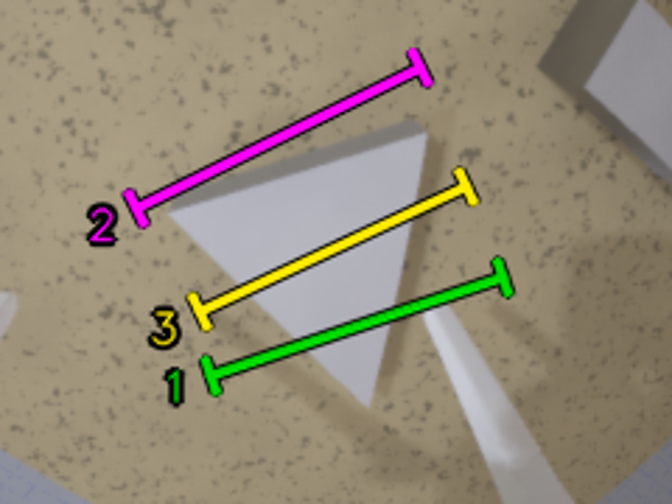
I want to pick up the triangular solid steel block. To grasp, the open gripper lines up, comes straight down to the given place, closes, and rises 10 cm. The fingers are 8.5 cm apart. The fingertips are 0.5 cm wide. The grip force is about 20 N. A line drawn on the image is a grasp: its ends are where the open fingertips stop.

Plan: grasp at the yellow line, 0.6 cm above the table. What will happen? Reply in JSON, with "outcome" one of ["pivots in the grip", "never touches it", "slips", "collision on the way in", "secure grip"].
{"outcome": "secure grip"}
